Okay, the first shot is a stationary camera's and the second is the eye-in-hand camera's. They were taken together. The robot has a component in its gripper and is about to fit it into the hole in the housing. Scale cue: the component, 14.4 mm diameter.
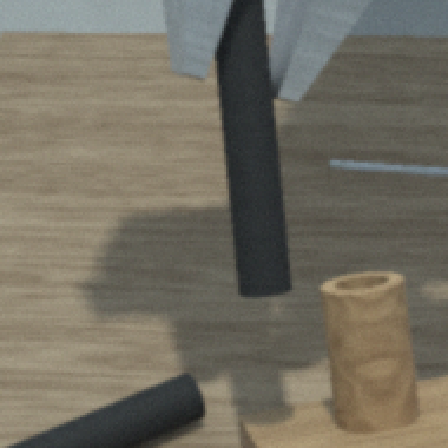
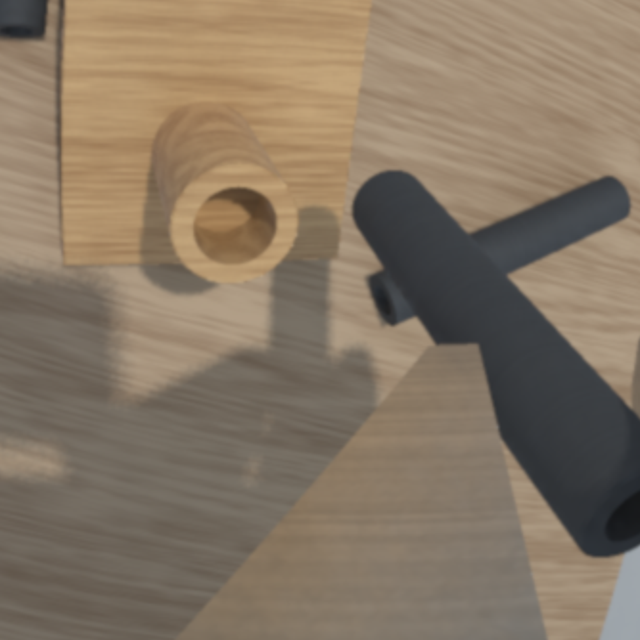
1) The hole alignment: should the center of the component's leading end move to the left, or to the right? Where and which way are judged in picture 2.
Left
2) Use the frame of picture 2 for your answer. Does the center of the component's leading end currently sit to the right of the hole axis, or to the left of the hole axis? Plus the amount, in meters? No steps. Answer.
Right, 0.0281 m
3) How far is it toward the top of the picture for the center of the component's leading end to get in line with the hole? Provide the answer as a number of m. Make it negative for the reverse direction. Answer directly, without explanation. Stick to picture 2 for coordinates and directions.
-0.0002
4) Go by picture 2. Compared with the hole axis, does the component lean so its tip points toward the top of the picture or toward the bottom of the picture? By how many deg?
Up, 1°
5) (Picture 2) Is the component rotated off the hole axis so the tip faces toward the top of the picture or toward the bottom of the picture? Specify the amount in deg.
Up, 1°
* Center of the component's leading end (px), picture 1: [265, 291]
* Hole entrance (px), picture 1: [361, 282]
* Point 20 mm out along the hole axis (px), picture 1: [353, 211]
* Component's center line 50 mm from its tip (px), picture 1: [247, 107]
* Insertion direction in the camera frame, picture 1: [0.11, 0.99, 0.12]
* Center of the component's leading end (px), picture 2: [389, 205]
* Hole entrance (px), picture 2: [235, 226]
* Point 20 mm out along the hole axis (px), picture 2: [259, 280]
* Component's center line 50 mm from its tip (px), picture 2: [513, 362]
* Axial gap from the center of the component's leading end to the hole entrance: 0.0031 m
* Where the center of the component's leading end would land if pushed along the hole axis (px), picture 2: [383, 199]
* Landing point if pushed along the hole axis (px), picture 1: [267, 303]
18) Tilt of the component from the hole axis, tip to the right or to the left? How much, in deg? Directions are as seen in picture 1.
Left, 1°
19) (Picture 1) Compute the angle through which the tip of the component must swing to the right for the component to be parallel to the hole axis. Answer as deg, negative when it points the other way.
+1
